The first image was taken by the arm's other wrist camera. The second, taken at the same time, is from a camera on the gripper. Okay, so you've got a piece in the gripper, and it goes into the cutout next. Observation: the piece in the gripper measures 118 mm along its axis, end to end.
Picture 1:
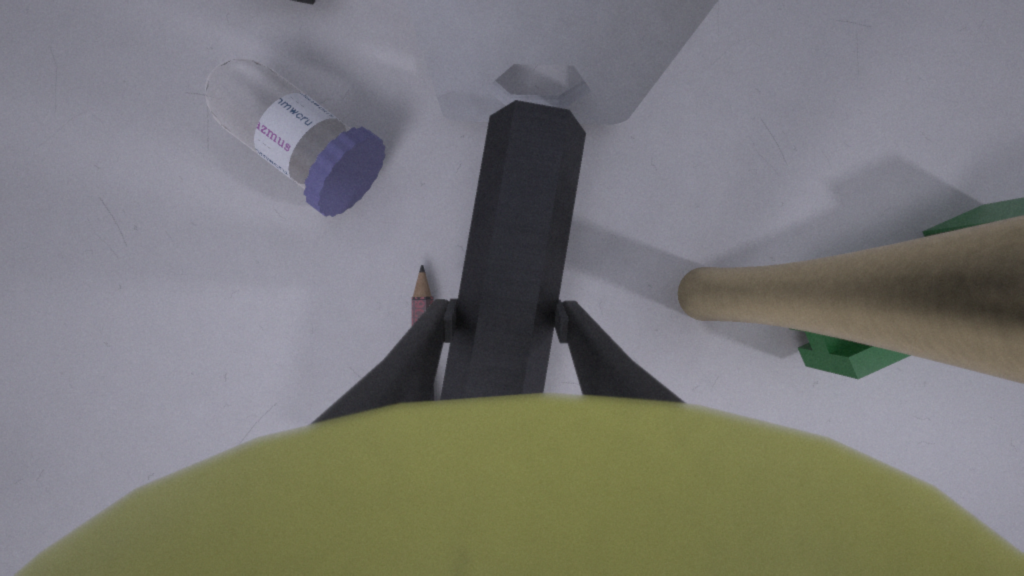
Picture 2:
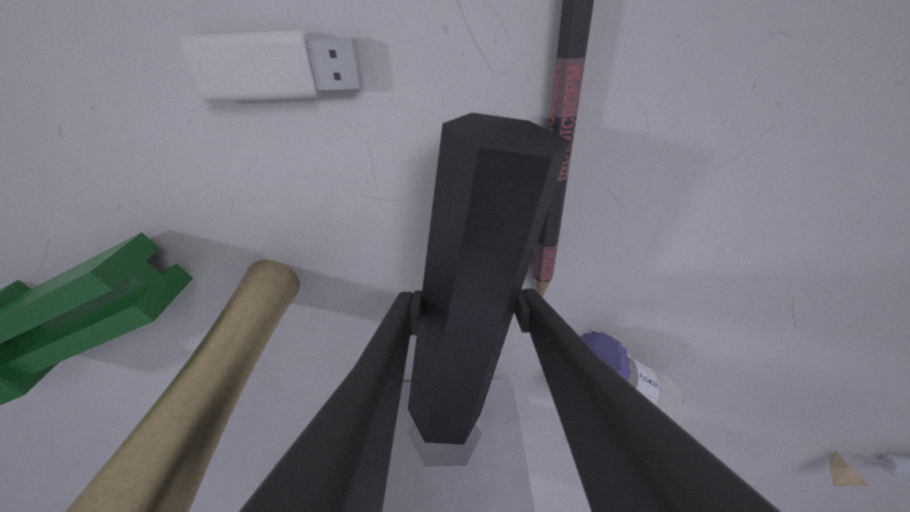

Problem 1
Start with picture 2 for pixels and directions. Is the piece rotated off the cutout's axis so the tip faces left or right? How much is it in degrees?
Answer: Left, 9°

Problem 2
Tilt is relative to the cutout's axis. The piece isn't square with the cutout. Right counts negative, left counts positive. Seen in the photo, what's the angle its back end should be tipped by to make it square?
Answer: 9°

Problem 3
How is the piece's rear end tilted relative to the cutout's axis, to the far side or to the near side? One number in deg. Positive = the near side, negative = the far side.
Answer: 1

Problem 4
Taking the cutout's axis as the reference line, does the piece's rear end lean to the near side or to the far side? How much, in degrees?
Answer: Near side, 1°

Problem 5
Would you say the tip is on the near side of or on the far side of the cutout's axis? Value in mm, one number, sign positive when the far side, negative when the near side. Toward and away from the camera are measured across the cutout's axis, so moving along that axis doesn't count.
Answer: 3.2

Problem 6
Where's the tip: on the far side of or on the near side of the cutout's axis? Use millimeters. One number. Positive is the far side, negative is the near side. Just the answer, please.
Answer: 3.2

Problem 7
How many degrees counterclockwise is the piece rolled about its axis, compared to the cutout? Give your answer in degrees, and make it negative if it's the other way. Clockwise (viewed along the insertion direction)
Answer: 0

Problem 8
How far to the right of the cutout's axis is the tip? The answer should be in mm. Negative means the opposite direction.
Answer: 0.0
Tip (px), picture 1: (538, 124)
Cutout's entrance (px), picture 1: (538, 90)
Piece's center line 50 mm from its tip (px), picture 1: (511, 280)
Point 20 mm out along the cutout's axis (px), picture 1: (538, 154)
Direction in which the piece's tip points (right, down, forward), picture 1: [0.17, -0.99, 0.04]
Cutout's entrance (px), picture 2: (445, 431)
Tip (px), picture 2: (444, 411)
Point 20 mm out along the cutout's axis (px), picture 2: (444, 403)
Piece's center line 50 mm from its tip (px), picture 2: (462, 329)
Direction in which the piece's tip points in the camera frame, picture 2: [-0.14, 0.81, 0.57]
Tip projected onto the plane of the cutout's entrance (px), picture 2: (445, 424)
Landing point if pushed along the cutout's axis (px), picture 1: (538, 95)

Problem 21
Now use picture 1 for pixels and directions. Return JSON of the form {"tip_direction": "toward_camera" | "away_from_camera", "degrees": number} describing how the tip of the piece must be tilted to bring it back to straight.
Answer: {"tip_direction": "toward_camera", "degrees": 2}

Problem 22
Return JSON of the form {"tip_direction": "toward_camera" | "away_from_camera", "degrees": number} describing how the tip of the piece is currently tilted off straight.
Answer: {"tip_direction": "away_from_camera", "degrees": 2}
